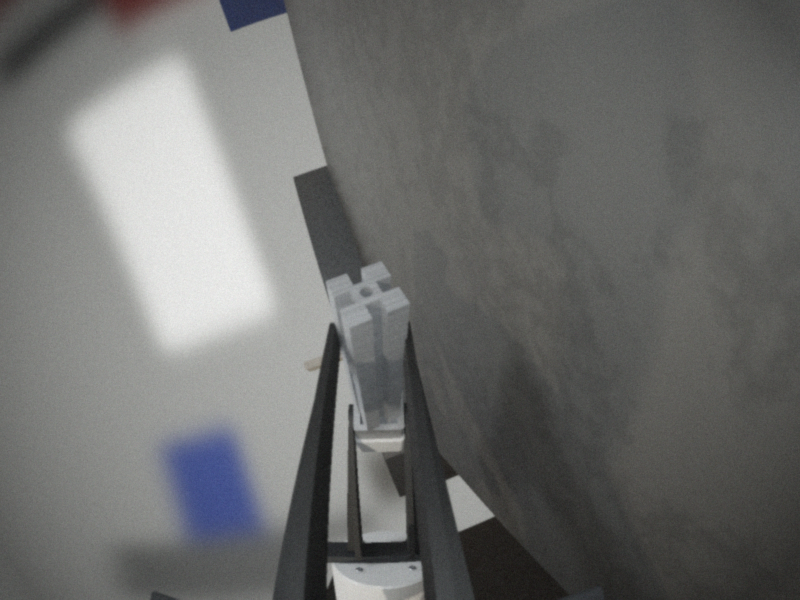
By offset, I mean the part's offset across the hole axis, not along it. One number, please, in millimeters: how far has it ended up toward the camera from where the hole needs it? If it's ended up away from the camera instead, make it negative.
+2.8 mm
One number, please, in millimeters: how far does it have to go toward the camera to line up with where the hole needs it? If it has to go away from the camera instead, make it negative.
-2.8 mm
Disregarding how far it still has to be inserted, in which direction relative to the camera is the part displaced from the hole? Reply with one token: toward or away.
toward
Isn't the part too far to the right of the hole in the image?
No
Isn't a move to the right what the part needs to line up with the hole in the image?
Yes
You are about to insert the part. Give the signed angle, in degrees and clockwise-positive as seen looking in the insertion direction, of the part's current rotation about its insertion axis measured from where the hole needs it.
-24.8°
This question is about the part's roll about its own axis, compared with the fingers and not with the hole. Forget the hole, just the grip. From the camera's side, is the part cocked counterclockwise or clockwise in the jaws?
counterclockwise
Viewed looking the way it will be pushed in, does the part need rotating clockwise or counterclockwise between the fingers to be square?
clockwise
